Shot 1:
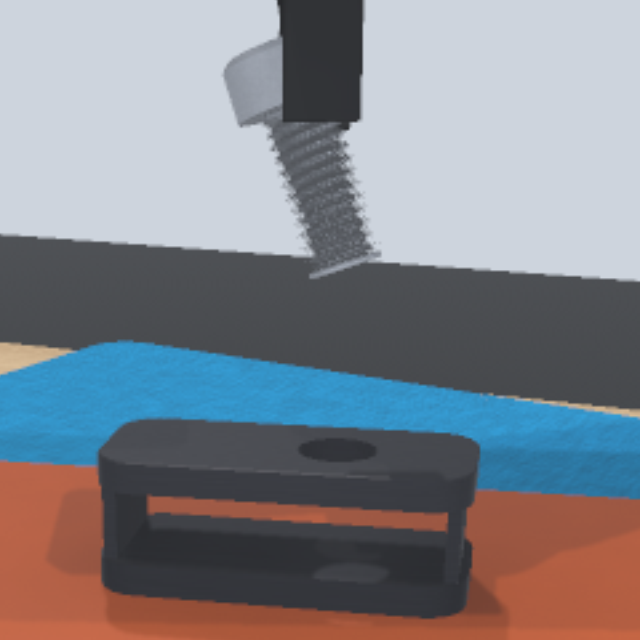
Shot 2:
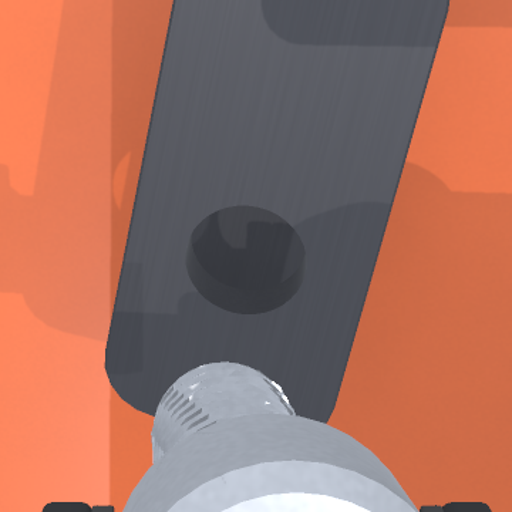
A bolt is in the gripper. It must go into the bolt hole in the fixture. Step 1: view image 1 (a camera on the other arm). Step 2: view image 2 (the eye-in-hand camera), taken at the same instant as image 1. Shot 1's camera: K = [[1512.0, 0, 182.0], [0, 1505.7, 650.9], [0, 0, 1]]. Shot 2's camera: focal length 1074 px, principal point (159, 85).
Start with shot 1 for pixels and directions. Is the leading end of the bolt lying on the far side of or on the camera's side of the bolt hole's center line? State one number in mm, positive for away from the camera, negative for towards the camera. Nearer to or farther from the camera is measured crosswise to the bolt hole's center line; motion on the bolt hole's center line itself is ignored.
0.2
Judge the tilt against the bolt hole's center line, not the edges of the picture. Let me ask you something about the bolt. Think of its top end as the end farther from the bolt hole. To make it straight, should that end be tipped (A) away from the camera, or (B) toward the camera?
B
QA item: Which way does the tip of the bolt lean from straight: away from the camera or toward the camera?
The tip leans 9.8° toward the camera.
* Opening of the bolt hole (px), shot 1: (337, 449)
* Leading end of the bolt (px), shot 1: (346, 268)
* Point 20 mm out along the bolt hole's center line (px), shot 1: (340, 358)
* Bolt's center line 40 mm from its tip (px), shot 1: (287, 72)
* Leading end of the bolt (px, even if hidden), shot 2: (222, 430)
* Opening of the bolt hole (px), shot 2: (245, 260)
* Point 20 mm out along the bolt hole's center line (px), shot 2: (234, 335)
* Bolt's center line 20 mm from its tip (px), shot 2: (245, 503)
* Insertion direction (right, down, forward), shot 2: [0.14, -0.32, 0.94]
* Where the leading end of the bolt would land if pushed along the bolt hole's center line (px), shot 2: (246, 263)
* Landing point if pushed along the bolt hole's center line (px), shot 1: (339, 449)
